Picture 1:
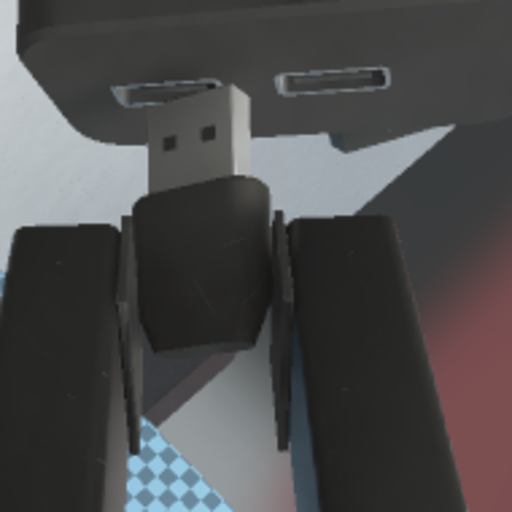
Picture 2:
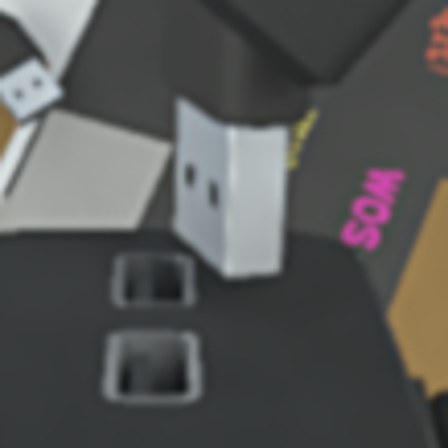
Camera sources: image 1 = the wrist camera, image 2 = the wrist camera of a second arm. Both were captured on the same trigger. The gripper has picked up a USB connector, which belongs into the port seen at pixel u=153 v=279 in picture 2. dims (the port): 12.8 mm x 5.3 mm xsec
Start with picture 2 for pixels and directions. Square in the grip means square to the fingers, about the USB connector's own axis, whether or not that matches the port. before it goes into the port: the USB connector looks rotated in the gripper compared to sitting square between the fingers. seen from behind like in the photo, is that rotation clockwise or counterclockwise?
counterclockwise
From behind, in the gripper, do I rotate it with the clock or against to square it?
with
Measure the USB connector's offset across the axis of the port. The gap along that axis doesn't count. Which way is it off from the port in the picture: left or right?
Right
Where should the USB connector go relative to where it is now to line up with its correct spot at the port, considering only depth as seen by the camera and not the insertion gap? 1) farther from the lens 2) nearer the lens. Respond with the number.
1
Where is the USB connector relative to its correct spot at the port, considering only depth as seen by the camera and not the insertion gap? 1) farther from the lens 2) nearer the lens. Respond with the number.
2
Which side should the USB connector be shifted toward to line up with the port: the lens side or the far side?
the far side
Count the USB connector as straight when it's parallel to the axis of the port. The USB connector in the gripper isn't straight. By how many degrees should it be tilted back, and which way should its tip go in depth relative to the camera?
2.4°, tip toward the camera
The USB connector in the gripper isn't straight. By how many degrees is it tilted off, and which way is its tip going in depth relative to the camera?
2.4°, tip away from the camera
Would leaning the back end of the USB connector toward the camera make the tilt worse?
Yes
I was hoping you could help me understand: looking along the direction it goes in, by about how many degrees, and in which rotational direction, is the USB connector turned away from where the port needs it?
19.0° counterclockwise
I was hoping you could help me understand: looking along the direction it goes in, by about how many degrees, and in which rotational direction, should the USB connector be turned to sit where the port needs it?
19.0° clockwise
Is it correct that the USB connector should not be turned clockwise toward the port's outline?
No
